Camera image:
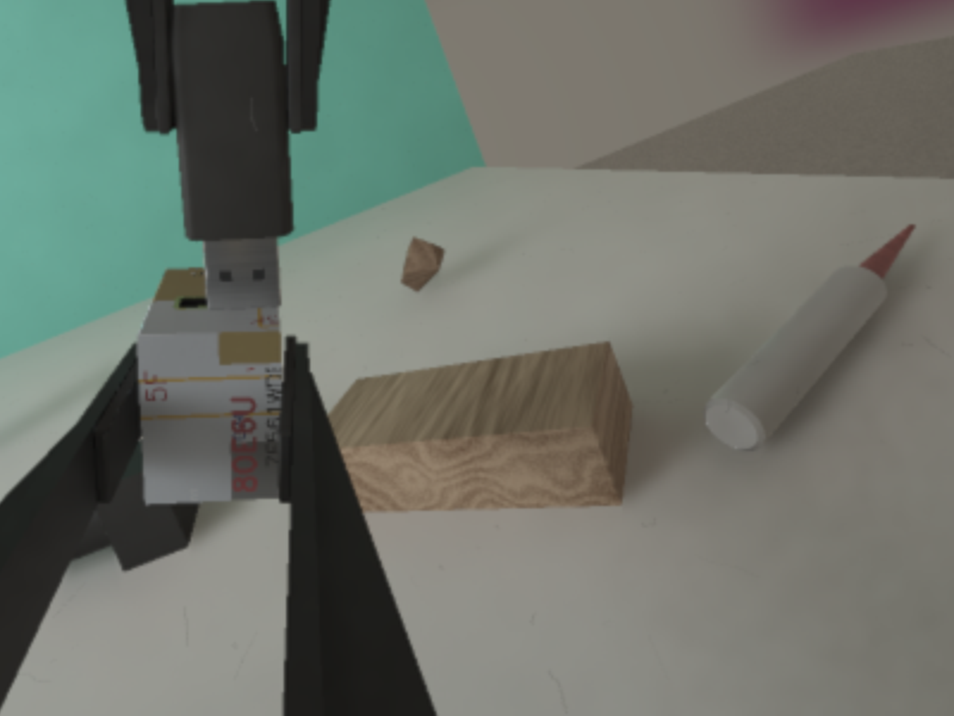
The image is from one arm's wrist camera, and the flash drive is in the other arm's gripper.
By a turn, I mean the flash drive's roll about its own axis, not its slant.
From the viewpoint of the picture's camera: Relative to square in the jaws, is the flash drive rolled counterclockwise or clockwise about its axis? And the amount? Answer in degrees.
Clockwise, 2 degrees
